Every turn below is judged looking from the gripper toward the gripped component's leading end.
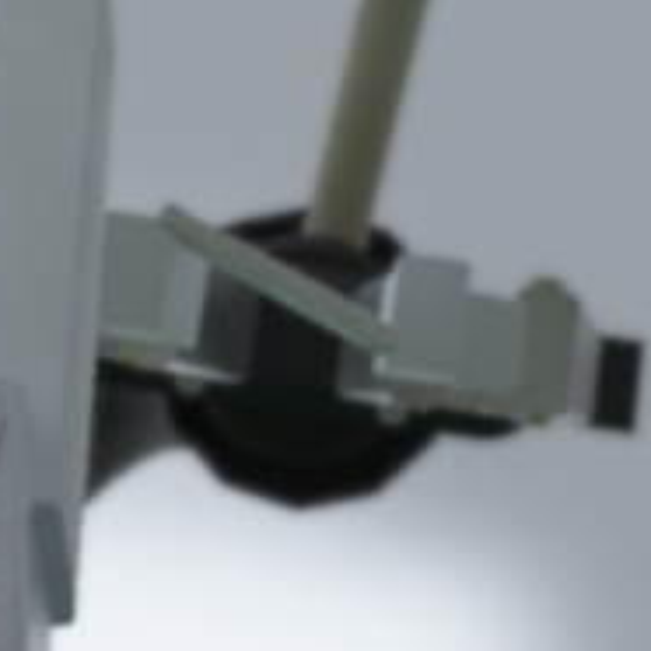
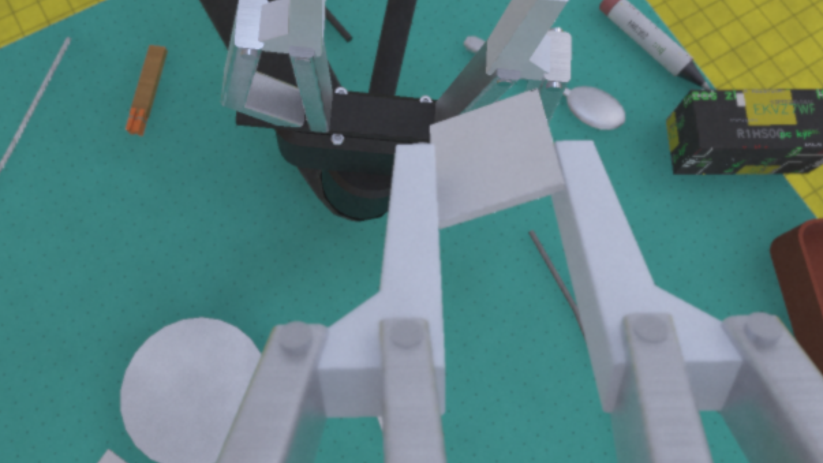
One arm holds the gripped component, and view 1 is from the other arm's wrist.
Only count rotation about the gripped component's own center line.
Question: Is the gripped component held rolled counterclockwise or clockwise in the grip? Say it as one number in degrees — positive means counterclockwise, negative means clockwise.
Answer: 21
